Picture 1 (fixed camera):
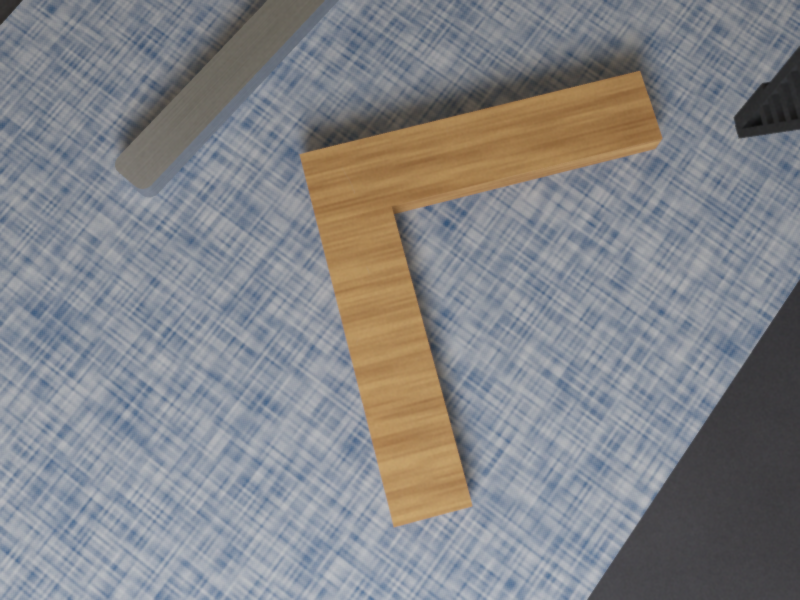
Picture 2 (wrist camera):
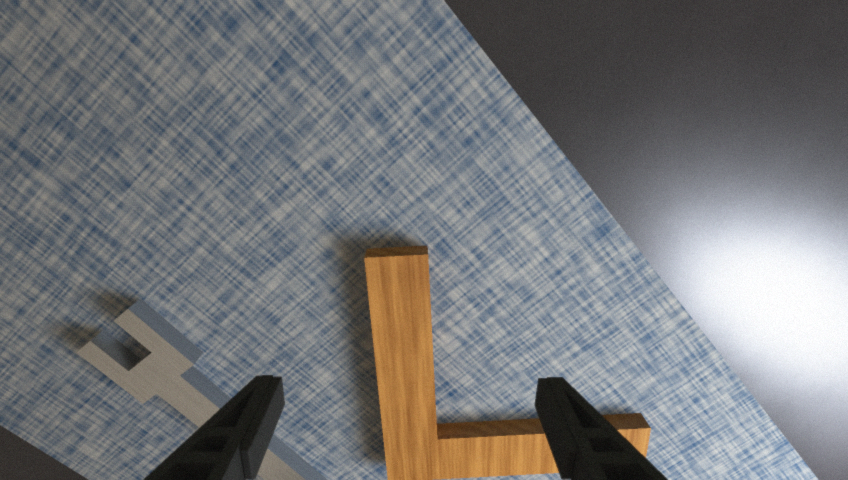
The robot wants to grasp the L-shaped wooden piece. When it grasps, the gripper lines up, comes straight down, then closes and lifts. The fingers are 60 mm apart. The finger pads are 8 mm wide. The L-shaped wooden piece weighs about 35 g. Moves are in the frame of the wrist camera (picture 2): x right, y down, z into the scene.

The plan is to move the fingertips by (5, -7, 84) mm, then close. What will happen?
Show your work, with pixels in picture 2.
Open fingertips: (357, 305) and (496, 307)
Their height above the table: 6 mm
Way in: clear.
The fingers overlap it by 4 mm from their tips.
Width at the pads: 26 mm
Once gripped, the pads press on it head-on.
Weight: about 35 g
Center of mass: (470, 408), 65 mm horizontally from the middle of where it's gripped
The pads can hold that.
Answer: It's held firmly, and lifts cleanly.

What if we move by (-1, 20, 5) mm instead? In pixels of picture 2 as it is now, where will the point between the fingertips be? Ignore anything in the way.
(408, 464)

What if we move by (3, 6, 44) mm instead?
(422, 364)

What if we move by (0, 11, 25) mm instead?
(413, 400)
